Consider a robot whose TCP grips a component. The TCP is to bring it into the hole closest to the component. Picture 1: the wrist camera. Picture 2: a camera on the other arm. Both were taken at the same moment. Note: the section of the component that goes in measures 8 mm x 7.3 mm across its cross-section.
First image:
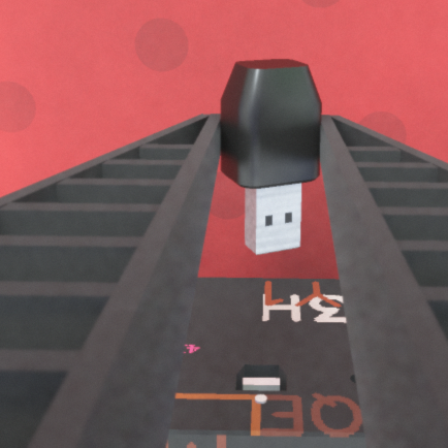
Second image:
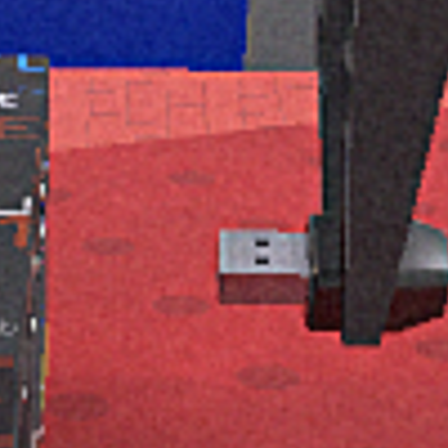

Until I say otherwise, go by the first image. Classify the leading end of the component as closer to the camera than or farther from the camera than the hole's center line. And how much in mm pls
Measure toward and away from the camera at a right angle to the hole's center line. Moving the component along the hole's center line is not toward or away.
Farther, 1.0 mm
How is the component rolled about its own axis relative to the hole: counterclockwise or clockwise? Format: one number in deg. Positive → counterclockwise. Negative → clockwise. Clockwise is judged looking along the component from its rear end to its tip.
25
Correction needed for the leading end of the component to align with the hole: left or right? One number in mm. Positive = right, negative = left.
-1.0
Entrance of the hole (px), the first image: (261, 377)
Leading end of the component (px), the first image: (268, 243)
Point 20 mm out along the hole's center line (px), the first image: (262, 271)
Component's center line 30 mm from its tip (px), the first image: (271, 66)
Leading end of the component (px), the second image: (218, 270)
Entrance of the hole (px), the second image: (39, 258)
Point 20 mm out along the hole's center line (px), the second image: (184, 260)
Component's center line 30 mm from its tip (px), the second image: (440, 274)
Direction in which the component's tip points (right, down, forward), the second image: [-1.00, -0.02, 0.07]
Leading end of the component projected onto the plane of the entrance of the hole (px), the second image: (38, 267)
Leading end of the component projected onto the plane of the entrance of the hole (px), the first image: (267, 374)
